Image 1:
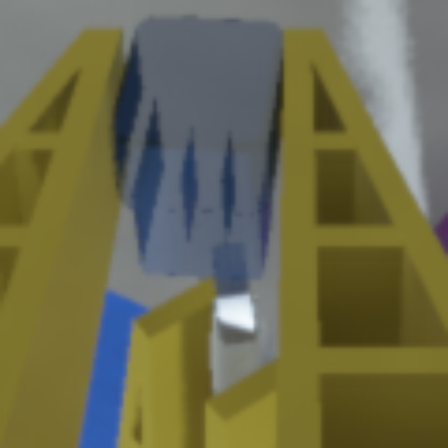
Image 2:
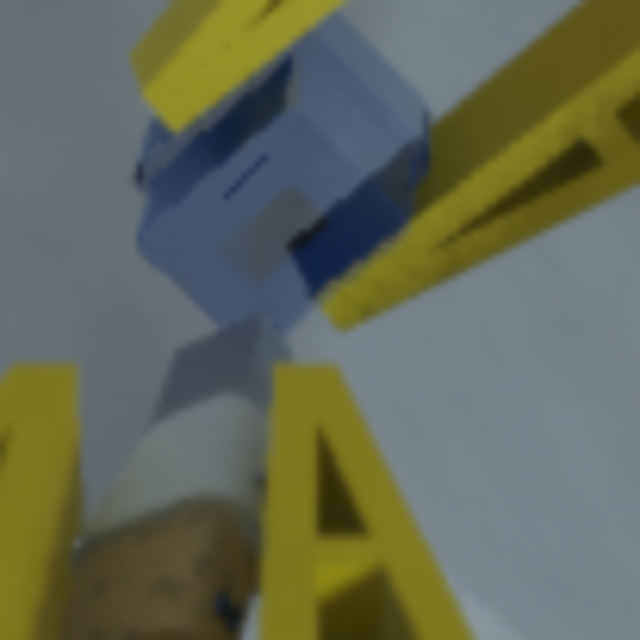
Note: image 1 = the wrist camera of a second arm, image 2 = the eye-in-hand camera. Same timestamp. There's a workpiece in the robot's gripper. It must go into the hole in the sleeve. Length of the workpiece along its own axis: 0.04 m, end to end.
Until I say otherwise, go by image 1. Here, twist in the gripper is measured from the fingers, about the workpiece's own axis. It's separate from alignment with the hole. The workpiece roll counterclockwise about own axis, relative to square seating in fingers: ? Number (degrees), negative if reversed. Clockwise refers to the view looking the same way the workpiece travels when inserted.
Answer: 31
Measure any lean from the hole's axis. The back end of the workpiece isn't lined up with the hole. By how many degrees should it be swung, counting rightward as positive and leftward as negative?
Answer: -2°
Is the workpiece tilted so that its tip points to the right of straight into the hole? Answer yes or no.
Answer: no
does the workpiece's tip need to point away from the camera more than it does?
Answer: yes
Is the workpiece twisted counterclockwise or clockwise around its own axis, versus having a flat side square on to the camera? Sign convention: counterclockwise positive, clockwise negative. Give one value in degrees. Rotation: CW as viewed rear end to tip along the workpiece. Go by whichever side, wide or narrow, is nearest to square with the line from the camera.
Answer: 1
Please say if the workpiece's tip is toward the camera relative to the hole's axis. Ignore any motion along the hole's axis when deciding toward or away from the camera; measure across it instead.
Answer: No
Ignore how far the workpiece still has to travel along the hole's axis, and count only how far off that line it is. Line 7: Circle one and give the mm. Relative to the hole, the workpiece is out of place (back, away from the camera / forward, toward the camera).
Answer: Back, away from the camera, 4 mm
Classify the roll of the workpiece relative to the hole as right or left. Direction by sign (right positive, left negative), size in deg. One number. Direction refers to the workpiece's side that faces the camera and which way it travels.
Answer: 13
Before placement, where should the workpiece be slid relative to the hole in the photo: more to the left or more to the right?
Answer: It should be slid more to the left.
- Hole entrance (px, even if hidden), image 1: (212, 220)
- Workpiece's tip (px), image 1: (230, 269)
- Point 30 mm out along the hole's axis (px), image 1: (225, 369)
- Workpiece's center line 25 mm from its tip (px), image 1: (243, 364)
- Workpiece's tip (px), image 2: (235, 349)
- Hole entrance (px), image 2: (272, 236)
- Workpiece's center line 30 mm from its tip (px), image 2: (162, 591)
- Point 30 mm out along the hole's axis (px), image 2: (246, 418)
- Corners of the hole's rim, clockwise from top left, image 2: (214, 249), (291, 184), (331, 224), (253, 287)
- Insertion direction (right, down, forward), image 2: [0.03, -0.47, 0.88]
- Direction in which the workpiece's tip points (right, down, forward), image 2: [0.12, -0.55, 0.83]
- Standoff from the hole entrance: 14 mm
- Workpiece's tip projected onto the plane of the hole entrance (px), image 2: (247, 272)
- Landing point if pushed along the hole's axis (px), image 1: (224, 198)
